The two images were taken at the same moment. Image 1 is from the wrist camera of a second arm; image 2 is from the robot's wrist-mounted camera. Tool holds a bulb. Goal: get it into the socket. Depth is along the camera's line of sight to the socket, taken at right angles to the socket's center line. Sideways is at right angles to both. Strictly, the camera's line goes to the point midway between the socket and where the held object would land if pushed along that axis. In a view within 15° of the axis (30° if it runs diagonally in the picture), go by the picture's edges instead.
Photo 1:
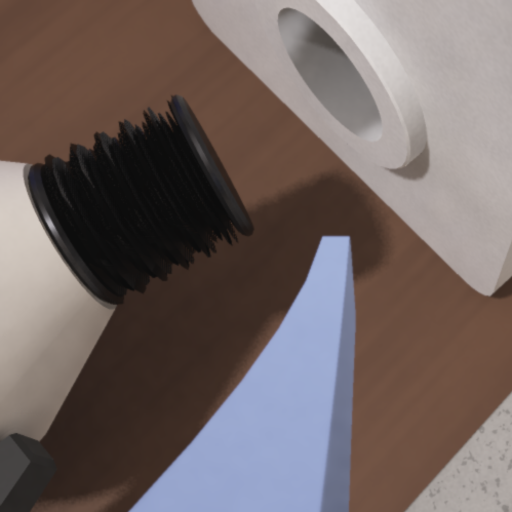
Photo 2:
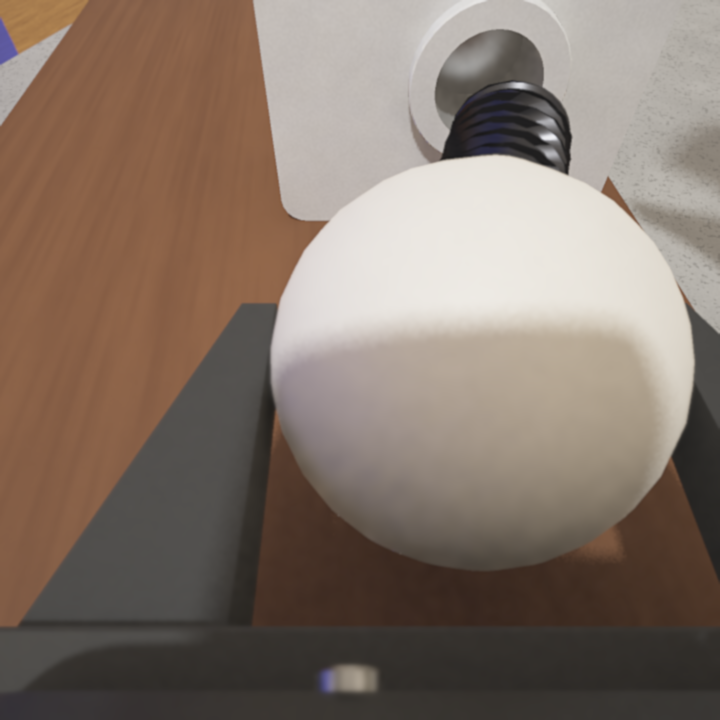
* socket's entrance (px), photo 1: (329, 77)
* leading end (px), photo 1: (219, 164)
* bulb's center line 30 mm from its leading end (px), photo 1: (49, 249)
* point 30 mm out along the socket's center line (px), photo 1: (190, 186)
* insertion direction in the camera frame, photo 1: [0.73, -0.65, 0.22]
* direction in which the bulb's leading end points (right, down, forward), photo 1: [0.88, -0.47, 0.08]
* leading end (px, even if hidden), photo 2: (508, 137)
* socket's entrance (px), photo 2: (488, 89)
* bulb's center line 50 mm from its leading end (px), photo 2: (474, 313)
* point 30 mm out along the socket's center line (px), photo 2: (510, 155)
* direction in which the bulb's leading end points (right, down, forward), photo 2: [0.26, -0.81, 0.52]
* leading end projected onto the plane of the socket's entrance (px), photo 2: (490, 85)
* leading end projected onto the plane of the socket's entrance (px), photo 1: (330, 76)

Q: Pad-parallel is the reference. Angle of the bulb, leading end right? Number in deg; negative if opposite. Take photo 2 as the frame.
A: 15

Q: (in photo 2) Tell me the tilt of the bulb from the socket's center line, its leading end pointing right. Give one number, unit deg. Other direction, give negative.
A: 16

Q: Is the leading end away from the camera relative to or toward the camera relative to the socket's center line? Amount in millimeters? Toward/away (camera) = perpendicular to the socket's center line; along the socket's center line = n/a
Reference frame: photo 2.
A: toward, 1 mm

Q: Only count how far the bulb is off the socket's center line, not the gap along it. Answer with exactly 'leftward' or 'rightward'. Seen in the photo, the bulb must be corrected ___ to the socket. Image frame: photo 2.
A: leftward

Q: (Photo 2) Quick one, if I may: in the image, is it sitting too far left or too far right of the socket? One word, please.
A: right
